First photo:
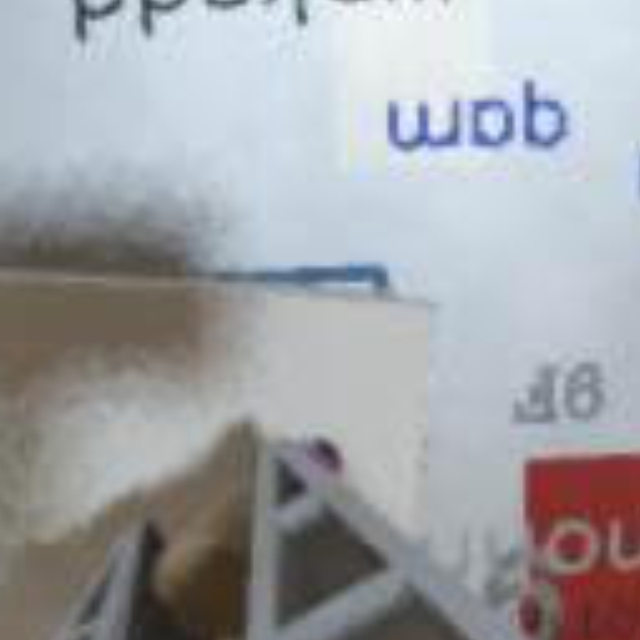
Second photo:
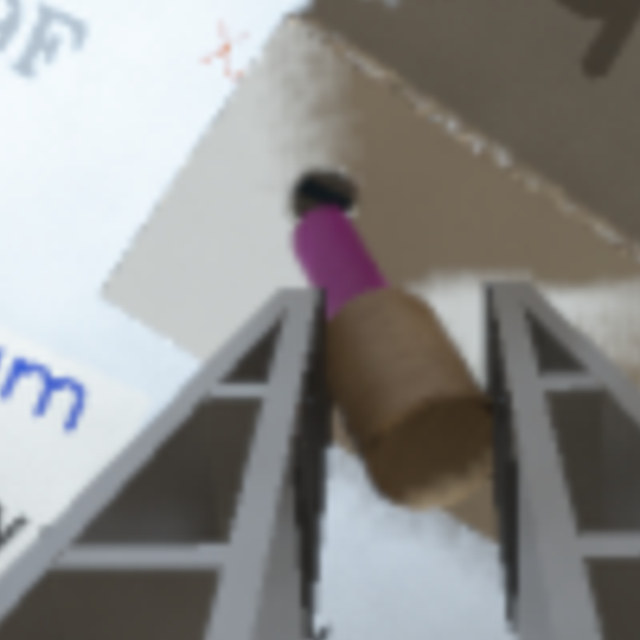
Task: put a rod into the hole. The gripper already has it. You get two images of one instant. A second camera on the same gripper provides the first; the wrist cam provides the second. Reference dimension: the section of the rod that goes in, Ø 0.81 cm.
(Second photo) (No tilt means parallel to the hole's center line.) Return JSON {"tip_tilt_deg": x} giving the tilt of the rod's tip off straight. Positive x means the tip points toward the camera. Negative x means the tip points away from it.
{"tip_tilt_deg": 7}
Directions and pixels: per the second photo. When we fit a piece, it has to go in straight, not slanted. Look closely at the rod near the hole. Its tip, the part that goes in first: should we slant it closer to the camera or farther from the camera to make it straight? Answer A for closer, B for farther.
B
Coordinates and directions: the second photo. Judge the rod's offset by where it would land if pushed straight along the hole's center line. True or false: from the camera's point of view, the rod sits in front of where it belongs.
False
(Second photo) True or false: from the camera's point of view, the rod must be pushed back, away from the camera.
False
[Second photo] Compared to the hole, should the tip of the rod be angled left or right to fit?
Right.
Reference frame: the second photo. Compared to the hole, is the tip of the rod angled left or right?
Left.
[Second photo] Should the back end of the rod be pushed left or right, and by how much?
Left, 19°
